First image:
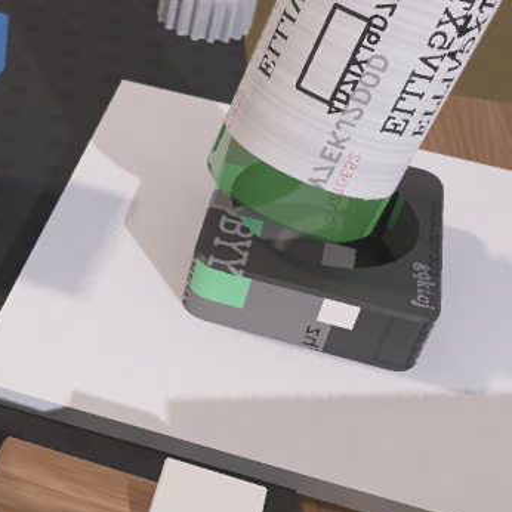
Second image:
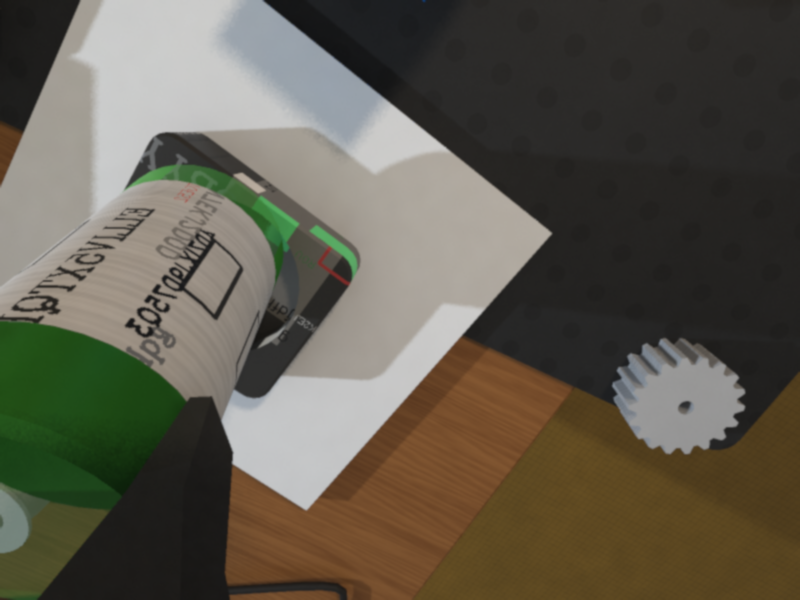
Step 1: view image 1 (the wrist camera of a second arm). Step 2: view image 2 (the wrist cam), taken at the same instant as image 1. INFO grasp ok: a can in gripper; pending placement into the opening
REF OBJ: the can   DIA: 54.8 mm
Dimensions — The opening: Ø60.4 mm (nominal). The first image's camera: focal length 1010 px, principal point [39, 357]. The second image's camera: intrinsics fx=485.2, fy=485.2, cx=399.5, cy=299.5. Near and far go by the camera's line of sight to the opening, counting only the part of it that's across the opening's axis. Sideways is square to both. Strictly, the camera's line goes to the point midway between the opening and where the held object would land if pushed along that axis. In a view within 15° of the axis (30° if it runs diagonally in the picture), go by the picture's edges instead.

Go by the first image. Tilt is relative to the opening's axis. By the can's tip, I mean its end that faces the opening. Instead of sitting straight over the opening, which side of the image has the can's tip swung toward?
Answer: Left
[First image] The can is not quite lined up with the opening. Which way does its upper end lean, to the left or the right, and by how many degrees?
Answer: To the right, 8.4°
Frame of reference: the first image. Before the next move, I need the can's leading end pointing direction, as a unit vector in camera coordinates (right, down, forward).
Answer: [-0.30, 0.78, 0.55]
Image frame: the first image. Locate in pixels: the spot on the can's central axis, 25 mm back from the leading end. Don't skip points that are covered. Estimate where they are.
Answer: [323, 124]
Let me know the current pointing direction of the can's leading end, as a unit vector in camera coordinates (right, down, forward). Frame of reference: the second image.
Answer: [0.00, -0.56, 0.83]
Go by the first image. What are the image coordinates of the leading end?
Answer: [286, 197]
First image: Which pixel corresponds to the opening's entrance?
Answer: [324, 208]
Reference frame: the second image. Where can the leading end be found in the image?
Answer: [205, 240]
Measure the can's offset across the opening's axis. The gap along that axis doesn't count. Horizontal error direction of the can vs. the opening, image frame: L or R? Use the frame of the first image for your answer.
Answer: L
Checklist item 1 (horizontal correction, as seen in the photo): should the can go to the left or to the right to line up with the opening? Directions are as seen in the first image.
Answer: Right
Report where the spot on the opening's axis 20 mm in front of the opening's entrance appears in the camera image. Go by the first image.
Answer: [343, 155]
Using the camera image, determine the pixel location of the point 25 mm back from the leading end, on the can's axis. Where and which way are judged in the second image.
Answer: [177, 278]
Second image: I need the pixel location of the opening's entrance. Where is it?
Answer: [218, 279]
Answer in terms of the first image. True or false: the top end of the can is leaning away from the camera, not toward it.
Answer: True
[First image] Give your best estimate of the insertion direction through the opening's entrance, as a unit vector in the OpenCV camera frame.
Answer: [-0.09, 0.72, 0.69]
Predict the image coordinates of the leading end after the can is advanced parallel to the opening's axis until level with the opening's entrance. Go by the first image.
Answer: [281, 214]
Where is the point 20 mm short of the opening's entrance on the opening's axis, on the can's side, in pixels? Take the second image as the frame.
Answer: [193, 296]
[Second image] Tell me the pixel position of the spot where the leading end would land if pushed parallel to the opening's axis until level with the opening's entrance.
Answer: [213, 236]
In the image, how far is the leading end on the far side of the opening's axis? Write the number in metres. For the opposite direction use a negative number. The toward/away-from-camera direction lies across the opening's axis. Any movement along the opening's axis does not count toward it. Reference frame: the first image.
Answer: -0.0104
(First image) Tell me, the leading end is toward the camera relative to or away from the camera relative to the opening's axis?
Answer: toward
